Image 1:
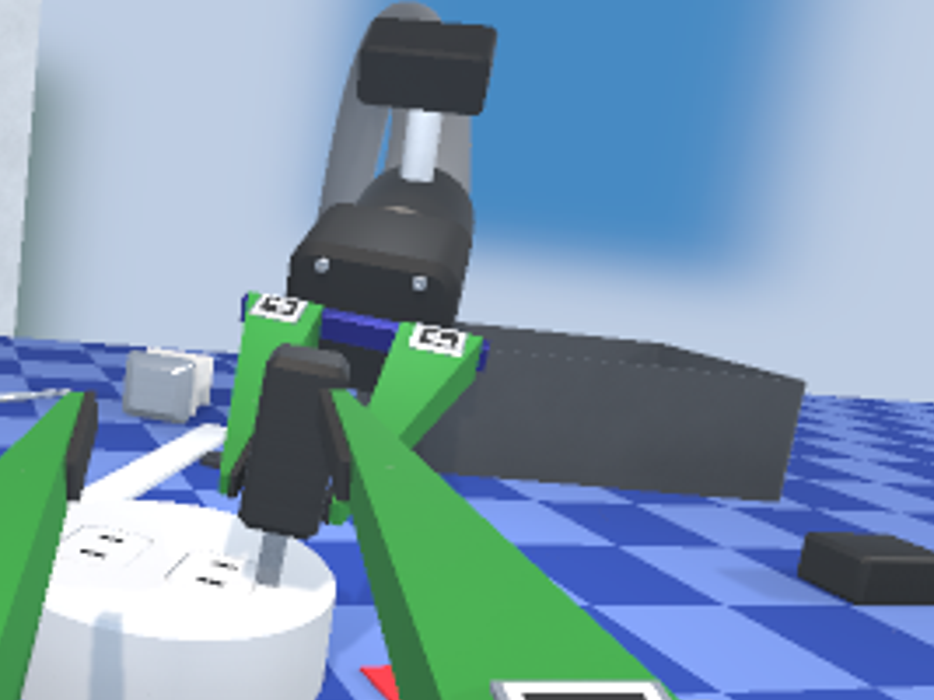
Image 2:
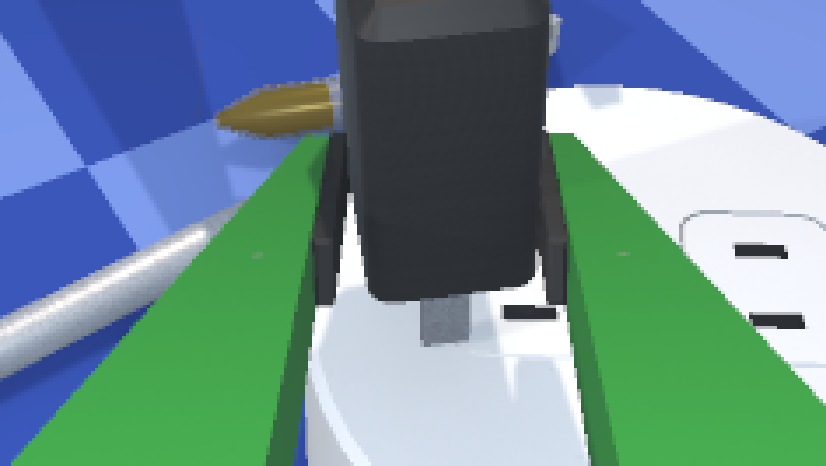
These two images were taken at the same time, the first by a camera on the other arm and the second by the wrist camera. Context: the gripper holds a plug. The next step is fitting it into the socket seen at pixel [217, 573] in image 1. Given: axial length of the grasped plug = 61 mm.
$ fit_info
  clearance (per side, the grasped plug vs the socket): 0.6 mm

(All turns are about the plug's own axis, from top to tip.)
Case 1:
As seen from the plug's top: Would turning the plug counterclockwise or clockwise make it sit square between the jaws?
Clockwise
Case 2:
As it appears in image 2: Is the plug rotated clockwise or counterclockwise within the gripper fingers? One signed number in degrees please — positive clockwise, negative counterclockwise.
-9
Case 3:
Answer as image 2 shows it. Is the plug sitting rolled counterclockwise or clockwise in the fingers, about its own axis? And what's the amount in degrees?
9° counterclockwise
